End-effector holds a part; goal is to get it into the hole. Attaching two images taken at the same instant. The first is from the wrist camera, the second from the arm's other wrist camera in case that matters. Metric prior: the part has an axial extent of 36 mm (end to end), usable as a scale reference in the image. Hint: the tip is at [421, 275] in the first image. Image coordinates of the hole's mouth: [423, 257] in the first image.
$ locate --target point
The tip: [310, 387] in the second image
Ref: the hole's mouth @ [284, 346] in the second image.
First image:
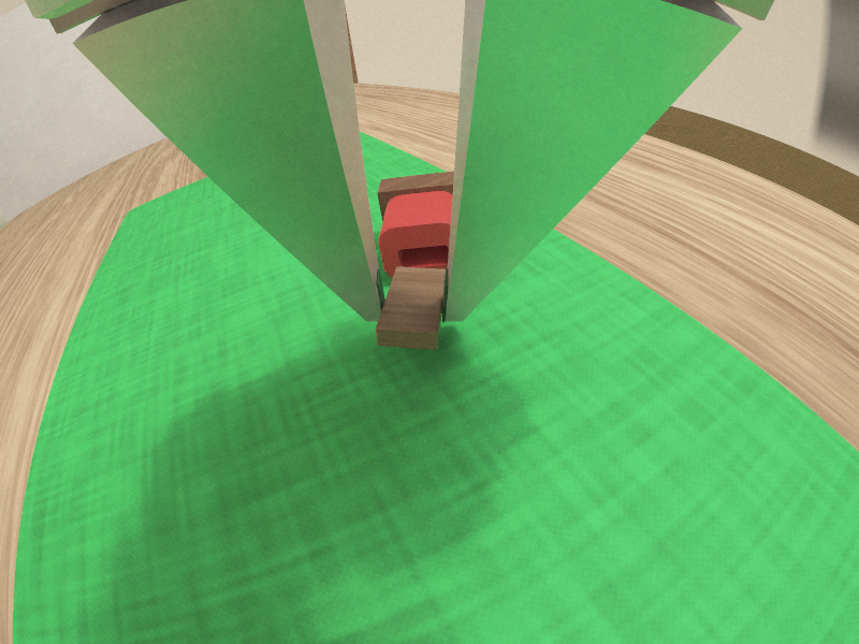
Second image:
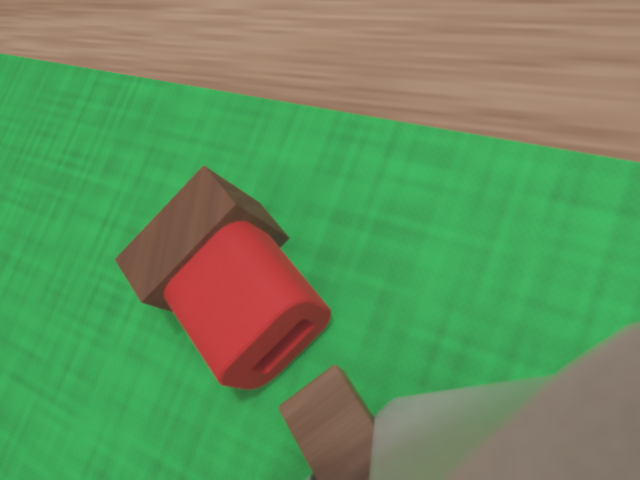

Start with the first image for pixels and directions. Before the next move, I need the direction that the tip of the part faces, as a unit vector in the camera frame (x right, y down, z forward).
[0.10, -0.58, 0.81]

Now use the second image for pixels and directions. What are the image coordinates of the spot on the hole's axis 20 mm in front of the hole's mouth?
[330, 410]

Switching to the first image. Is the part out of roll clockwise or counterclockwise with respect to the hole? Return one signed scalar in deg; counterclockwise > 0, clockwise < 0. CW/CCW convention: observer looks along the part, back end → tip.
-7

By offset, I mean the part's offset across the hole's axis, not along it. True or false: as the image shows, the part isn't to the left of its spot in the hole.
False

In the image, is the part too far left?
Yes

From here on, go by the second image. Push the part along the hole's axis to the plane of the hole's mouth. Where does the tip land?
[282, 348]

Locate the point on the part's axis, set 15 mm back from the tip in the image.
[342, 441]

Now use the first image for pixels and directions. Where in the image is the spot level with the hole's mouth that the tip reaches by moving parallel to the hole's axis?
[422, 257]

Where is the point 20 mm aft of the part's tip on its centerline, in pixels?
[413, 307]

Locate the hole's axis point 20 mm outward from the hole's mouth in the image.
[422, 287]

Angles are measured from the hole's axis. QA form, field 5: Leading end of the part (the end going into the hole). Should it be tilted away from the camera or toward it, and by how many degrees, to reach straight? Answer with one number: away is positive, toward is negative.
-4°

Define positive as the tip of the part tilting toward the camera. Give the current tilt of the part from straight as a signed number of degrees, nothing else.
-4
